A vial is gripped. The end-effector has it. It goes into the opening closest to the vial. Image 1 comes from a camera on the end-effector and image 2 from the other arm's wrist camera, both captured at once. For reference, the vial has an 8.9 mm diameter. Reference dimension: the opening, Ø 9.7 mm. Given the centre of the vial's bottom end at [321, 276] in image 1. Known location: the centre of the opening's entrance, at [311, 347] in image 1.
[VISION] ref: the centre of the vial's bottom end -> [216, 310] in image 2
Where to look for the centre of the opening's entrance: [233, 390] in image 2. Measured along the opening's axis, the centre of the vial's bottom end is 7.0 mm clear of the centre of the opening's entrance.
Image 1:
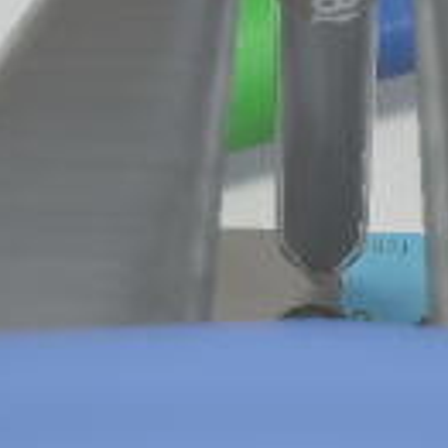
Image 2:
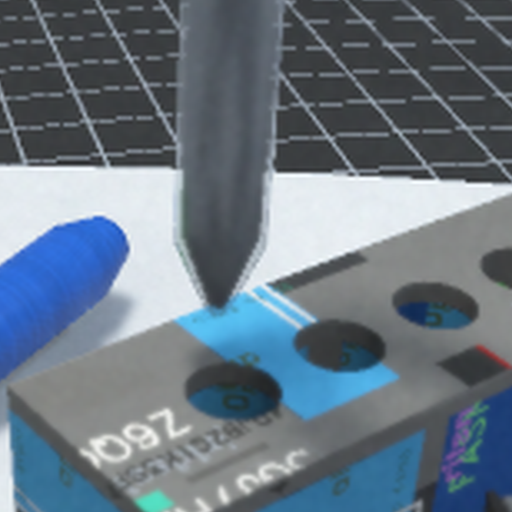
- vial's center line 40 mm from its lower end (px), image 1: [325, 27]
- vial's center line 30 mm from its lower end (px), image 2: [231, 23]
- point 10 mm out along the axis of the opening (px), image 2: [238, 305]
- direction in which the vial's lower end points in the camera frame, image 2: [-0.03, 0.73, 0.68]
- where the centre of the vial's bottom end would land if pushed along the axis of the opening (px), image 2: [213, 369]
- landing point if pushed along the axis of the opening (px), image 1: [320, 311]
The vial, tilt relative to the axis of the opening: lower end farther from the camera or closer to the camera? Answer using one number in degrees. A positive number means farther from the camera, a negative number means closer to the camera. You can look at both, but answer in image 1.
0.0
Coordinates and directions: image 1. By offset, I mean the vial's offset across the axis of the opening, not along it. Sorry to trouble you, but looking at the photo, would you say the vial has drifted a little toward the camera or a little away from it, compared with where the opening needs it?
away
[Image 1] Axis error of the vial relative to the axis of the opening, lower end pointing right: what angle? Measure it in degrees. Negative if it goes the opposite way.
0.0
